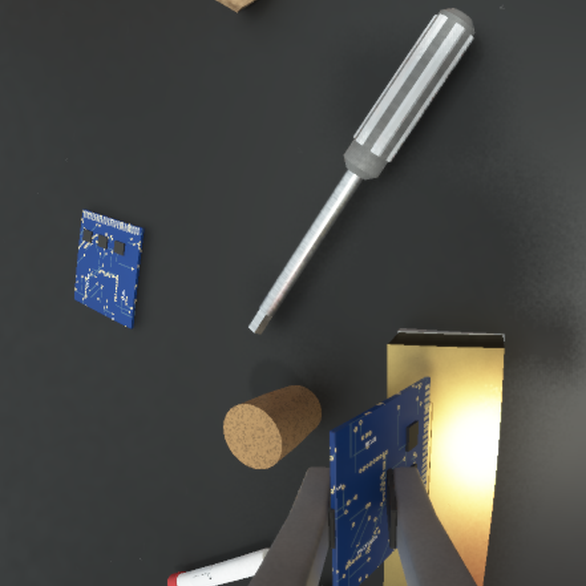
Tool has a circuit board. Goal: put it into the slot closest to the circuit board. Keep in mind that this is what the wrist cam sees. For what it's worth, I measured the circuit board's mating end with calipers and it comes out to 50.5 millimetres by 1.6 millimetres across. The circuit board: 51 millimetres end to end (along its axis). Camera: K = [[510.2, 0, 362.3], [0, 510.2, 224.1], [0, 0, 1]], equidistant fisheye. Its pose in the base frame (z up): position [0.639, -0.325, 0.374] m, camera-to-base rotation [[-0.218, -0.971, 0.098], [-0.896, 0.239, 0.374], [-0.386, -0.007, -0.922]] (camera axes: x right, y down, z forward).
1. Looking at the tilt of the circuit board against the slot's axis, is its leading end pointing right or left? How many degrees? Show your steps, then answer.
Leading end at (425, 452)
30 mm back along its center line: (378, 491)
If it were straight, that would be at (409, 498)
The difference has a component of 32.1 px left
At about 3.8 px/mm, that's 32.1 / 3.8 = 8.4 mm
Its tail end leans asin(8.4 / 30) = 16° that way, so its leading end points right
Answer: 16° right

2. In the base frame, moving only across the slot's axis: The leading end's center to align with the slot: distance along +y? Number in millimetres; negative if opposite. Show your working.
Move right ≈ 2.2 mm, along [-0.45, -0.88, -0.14]
Move to the far side ≈ 10.4 mm, along [-0.89, 0.46, 0.03]
y: 2.2 × -0.88 + 10.4 × 0.46 = 2.8 mm
Answer: 2.8

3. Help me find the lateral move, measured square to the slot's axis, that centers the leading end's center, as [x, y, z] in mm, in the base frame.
[-10.2, 2.8, 0.0]

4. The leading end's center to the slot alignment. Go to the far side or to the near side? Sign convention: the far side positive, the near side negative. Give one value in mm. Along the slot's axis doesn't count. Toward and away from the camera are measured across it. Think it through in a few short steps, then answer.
Leading end at (425, 452), slot at (425, 474)
Gap along the axis ≈ 4.9 mm
Pushed straight in, it lands at (427, 445)
Its miss has a component of 27.8 px to the near side
Scale that way ≈ 2.68 px/mm
Offset = 27.8 / 2.68 = 10.4 mm
Answer: 10.4

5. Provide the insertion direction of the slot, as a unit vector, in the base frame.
[0.03, 0.14, -0.99]

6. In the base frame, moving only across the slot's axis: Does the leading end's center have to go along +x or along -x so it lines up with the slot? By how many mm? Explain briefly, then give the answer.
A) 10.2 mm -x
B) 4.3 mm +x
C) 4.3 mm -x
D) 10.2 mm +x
Move right ≈ 2.2 mm, along [-0.45, -0.88, -0.14]
Move to the far side ≈ 10.4 mm, along [-0.89, 0.46, 0.03]
x: 2.2 × -0.45 + 10.4 × -0.89 = -10.2 mm
Answer: A
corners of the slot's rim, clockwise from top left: (424, 403), (431, 403), (425, 536), (419, 535)
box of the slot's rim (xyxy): [419, 403, 431, 536]
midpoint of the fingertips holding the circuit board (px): (362, 485)
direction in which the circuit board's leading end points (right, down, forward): [0.52, 0.01, 0.86]
